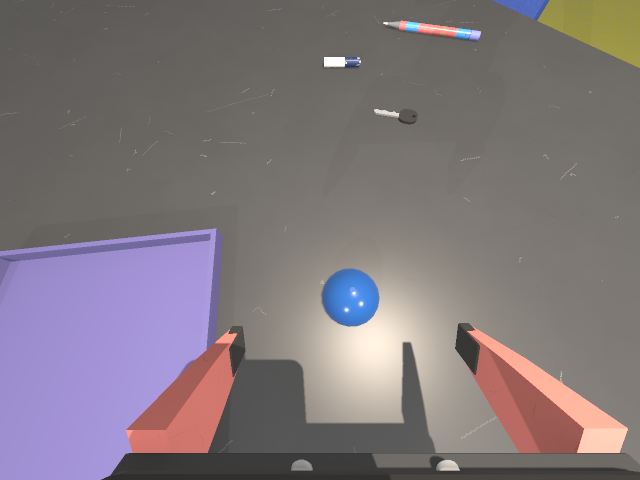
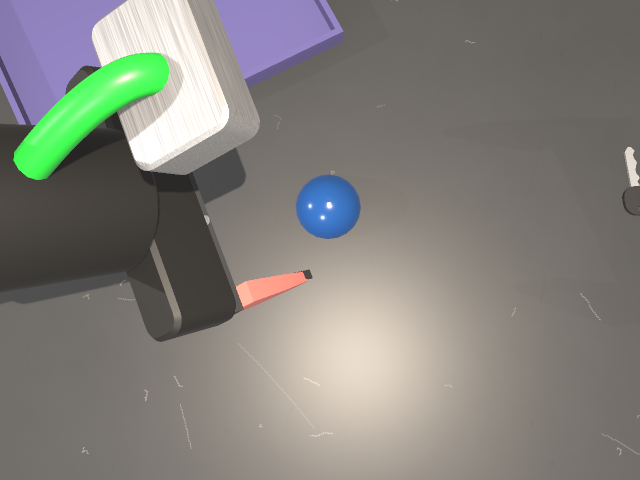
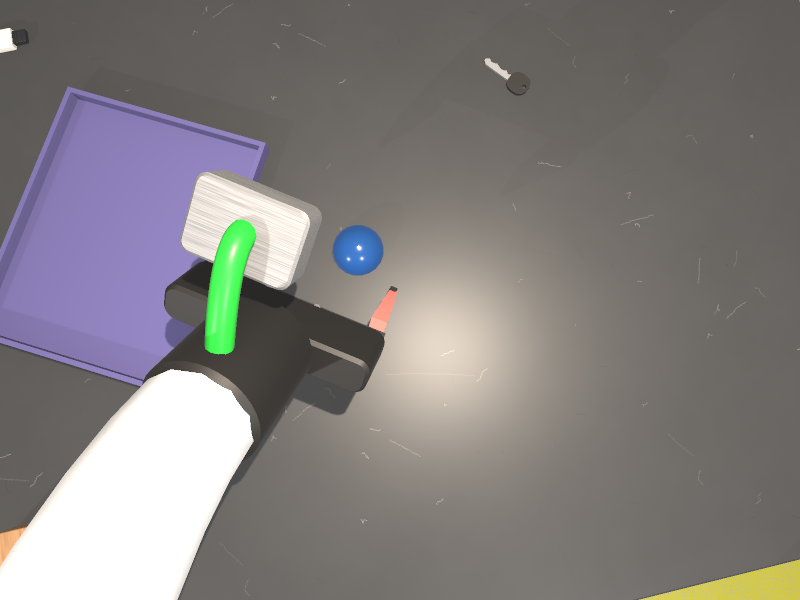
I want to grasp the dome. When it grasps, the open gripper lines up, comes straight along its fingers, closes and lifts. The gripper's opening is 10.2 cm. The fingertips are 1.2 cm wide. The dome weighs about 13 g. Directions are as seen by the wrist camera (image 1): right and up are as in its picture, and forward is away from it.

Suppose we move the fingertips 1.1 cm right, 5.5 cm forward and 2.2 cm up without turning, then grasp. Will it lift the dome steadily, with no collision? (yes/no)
no

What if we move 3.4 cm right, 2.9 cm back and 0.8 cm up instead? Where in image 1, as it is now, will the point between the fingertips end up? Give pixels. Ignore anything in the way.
(449, 346)

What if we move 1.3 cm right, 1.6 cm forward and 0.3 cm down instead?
(369, 332)

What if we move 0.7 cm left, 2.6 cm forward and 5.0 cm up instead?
(331, 234)

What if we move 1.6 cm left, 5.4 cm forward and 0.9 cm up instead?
(316, 294)
